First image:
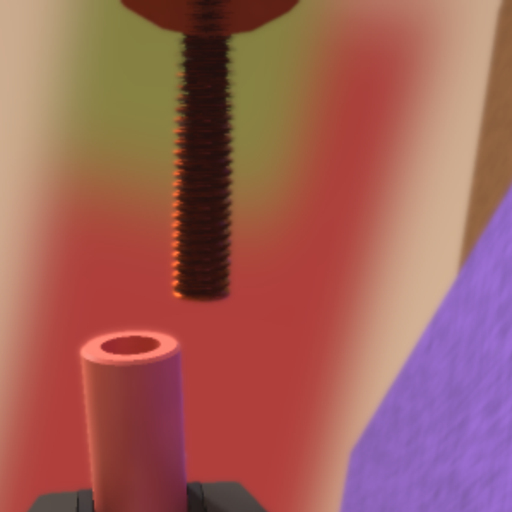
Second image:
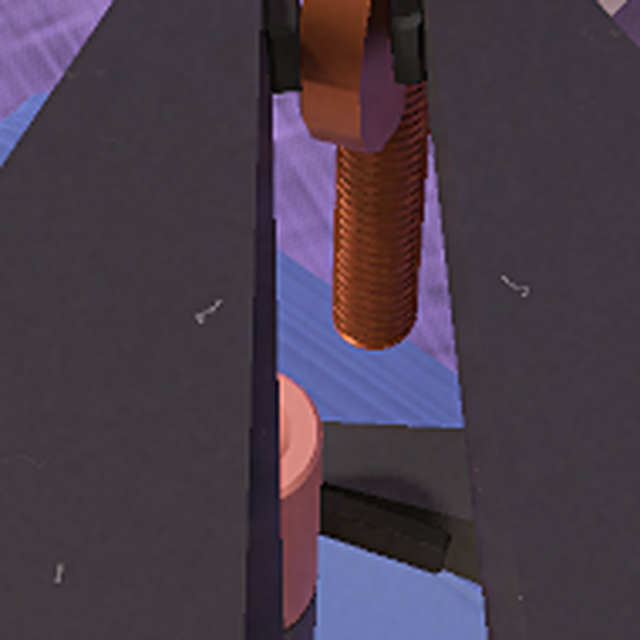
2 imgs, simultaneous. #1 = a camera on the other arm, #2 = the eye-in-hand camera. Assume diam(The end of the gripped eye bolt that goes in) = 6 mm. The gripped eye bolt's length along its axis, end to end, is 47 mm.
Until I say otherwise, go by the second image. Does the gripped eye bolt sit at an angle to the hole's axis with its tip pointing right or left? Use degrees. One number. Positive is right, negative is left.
0

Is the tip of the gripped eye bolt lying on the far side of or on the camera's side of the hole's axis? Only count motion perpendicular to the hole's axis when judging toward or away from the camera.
Far side

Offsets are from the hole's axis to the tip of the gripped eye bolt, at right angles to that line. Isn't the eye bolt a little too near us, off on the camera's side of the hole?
No

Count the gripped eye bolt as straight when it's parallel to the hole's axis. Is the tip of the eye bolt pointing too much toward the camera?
Yes

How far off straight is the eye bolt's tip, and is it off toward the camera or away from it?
3°, toward the camera

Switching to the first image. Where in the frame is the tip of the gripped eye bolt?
(201, 295)

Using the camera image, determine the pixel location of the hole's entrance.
(130, 345)

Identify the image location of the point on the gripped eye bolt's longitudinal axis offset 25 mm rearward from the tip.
(206, 18)

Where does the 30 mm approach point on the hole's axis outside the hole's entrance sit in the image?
(110, 42)

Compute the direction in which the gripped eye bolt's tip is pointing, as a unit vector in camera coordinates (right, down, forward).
[-0.02, 0.92, 0.40]

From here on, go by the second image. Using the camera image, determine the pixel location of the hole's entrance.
(244, 432)

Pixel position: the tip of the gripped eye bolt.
(373, 316)

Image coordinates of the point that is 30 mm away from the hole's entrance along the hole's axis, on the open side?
(240, 165)

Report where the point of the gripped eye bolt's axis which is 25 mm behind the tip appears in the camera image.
(386, 64)

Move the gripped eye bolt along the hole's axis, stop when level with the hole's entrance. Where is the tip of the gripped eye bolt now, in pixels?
(370, 371)

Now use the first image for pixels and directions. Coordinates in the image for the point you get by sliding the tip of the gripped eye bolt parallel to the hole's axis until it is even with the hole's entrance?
(203, 361)

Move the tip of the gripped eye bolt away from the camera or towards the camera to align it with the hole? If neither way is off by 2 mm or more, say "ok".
Away

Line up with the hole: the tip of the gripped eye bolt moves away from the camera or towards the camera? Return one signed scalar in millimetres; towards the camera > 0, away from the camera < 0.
-6.5

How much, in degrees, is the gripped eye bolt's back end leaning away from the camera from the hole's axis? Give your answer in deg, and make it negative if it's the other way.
1
